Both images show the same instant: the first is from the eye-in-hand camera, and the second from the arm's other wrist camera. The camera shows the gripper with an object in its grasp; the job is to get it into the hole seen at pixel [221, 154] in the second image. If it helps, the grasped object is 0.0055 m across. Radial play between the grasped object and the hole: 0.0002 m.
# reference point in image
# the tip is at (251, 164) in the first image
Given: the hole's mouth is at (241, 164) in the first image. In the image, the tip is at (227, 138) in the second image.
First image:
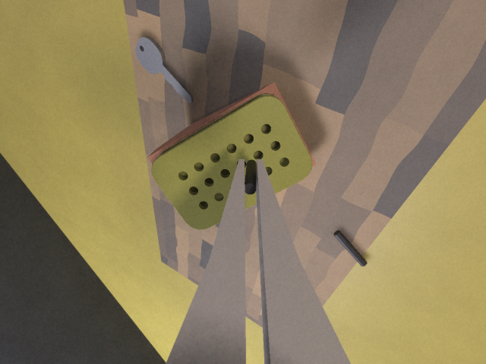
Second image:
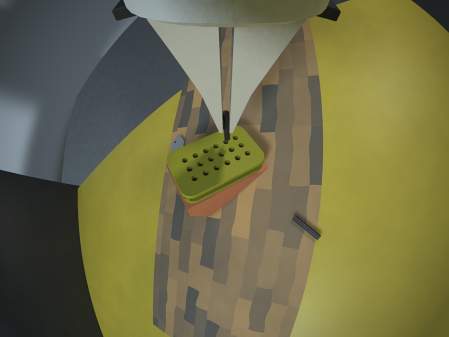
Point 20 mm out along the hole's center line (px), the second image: (221, 141)
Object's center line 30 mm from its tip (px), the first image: (250, 186)
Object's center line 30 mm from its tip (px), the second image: (225, 115)
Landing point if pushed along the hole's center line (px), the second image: (227, 149)
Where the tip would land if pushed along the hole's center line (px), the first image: (250, 155)
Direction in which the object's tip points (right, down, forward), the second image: [0.05, 0.51, 0.86]
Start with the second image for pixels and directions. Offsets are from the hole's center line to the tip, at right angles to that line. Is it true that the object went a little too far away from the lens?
Yes
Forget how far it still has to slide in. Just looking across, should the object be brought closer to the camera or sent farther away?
closer
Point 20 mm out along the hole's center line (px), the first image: (241, 175)
